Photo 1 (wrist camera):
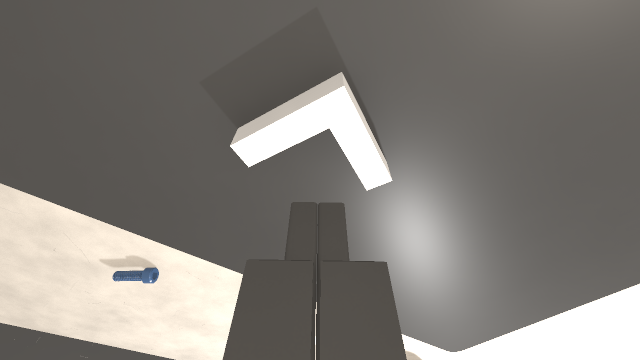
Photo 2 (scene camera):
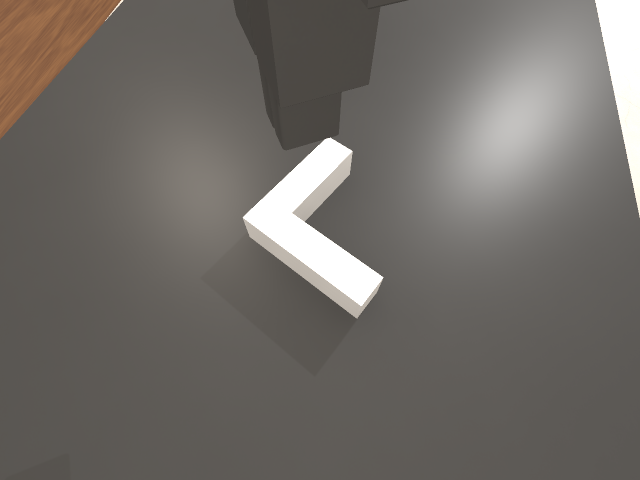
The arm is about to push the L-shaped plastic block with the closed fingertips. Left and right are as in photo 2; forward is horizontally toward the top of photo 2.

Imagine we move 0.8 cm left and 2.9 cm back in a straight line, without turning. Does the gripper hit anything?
No.
